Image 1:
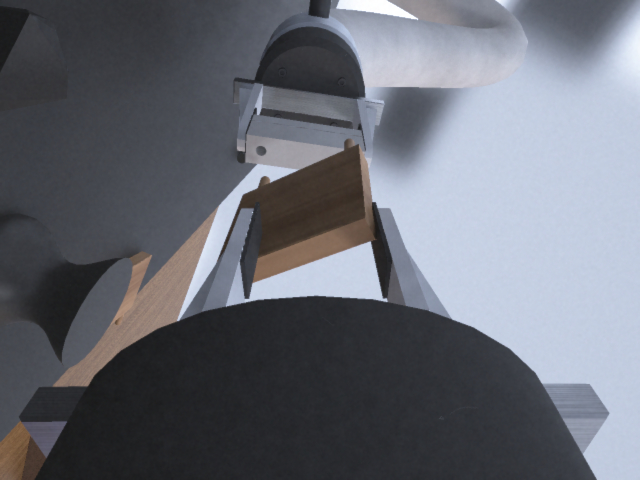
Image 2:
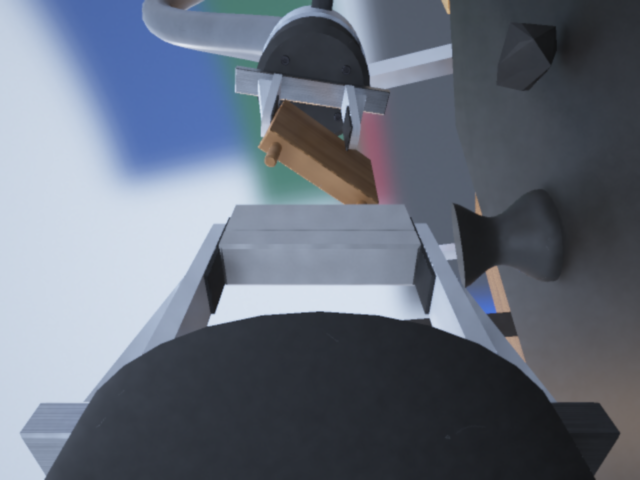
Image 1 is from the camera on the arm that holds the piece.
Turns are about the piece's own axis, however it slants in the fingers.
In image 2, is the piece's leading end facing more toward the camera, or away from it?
toward
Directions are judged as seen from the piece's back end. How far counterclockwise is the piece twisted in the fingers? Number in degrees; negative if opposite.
27
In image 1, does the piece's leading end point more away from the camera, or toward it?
away
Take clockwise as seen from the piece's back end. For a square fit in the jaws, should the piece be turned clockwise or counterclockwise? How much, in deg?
27° clockwise
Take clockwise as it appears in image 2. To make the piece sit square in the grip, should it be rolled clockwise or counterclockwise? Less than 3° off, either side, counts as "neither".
counterclockwise
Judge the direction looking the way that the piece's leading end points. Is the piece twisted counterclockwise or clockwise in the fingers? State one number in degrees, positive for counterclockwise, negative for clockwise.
27
